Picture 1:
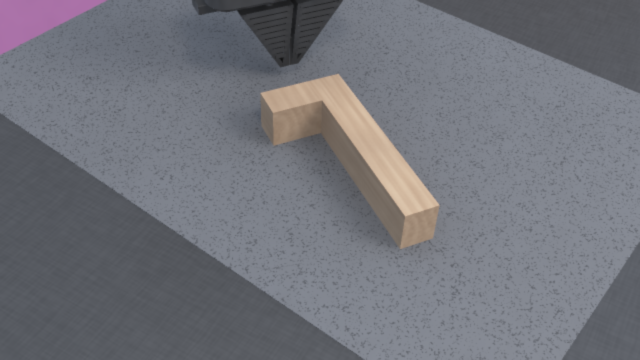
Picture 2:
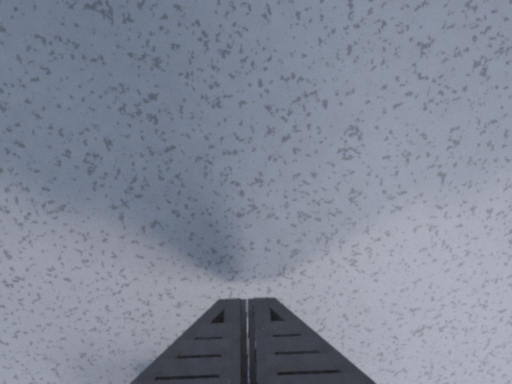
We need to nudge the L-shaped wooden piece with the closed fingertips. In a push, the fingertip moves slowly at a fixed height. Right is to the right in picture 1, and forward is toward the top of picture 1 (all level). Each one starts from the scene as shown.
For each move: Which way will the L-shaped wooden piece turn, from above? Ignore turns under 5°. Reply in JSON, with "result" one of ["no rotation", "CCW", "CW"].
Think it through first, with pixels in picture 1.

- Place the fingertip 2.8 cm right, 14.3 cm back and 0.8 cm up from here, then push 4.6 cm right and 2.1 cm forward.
Center of mass: (350, 145)
Path: (333, 217) to (422, 190)
Looking along the push, its line passes 5.2 cm right of the center of mass.
Pushing on the right turns it counterclockwise.
Answer: {"result": "CCW"}

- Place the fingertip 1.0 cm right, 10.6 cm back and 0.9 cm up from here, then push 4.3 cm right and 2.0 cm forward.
Center of mass: (350, 145)
Path: (298, 163) to (378, 141)
Looking along the push, its line passes 1.0 cm right of the center of mass.
Pushing on the right turns it counterclockwise.
Answer: {"result": "CCW"}

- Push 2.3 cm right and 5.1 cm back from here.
Center of mass: (350, 145)
Path: (286, 60) to (322, 112)
Looking along the push, its line passes 0.2 cm right of the center of mass.
That leaves almost no lever to turn it.
Answer: {"result": "no rotation"}

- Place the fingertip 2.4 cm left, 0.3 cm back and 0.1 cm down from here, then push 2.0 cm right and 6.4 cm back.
Center of mass: (350, 145)
Path: (248, 63) to (275, 129)
Looking along the push, its line passes 3.6 cm right of the center of mass.
Pushing on the right turns it counterclockwise.
Answer: {"result": "CCW"}

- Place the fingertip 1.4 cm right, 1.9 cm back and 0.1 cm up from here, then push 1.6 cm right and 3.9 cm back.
Center of mass: (350, 145)
Path: (307, 78) to (334, 119)
Looking along the push, its line passes 0.1 cm left of the center of mass.
That leaves almost no lever to turn it.
Answer: {"result": "no rotation"}

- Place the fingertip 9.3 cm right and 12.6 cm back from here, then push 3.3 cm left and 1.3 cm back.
Center of mass: (350, 145)
Path: (456, 206) to (395, 222)
Looking along the push, its line passes 6.0 cm left of the center of mass.
Pushing on the left turns it clockwise.
Answer: {"result": "CW"}

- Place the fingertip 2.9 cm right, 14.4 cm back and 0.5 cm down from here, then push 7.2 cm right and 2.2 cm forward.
Center of mass: (350, 145)
Path: (334, 235) to (470, 207)
Looking along the push, its line passes 5.6 cm right of the center of mass.
Pushing on the right turns it counterclockwise.
Answer: {"result": "CCW"}

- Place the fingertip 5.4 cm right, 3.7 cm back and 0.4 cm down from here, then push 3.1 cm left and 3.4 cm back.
Center of mass: (350, 145)
Path: (372, 104) to (320, 139)
Looking along the push, its line passes 2.0 cm right of the center of mass.
Pushing on the right turns it counterclockwise.
Answer: {"result": "CCW"}
